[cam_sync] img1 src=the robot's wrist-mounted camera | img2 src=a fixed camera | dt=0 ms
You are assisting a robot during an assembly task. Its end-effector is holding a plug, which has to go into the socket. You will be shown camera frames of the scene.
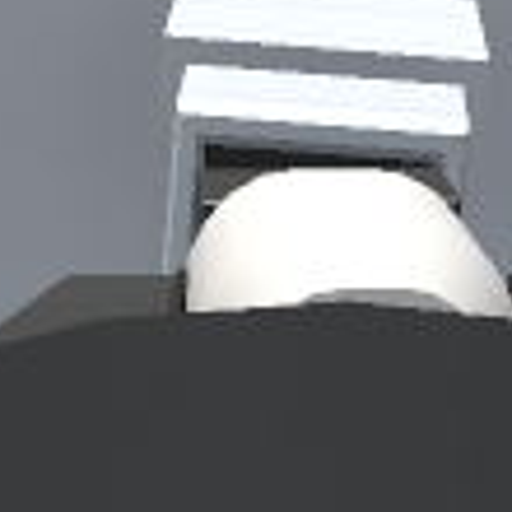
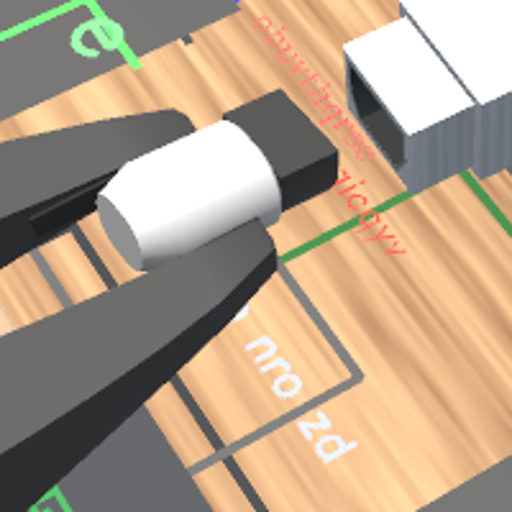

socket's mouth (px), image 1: (314, 235)
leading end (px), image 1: (316, 257)
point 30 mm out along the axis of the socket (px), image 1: (306, 406)
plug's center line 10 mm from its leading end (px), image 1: (330, 292)
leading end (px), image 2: (309, 143)
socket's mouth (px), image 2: (376, 121)
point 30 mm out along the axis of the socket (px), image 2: (208, 199)
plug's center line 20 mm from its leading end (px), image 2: (200, 194)
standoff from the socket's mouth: 12.1 mm
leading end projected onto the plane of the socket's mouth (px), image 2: (376, 112)
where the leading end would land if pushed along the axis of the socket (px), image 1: (318, 199)

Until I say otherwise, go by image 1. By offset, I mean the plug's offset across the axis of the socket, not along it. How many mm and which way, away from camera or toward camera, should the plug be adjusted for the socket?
2.5 mm away from the camera.

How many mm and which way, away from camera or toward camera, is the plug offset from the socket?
2.5 mm toward the camera.

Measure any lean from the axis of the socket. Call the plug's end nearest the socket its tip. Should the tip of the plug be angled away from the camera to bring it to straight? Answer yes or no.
no

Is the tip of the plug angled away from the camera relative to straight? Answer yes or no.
yes

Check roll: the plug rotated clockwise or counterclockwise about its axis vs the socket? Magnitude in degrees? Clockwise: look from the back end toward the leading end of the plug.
4 degrees counterclockwise

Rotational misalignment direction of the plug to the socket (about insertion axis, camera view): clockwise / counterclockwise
counterclockwise

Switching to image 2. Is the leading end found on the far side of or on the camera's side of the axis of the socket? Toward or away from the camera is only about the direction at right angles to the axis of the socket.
camera's side

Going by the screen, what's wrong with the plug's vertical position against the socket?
It's high

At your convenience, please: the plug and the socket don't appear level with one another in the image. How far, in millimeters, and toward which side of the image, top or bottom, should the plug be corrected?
Toward the bottom, 1.3 mm
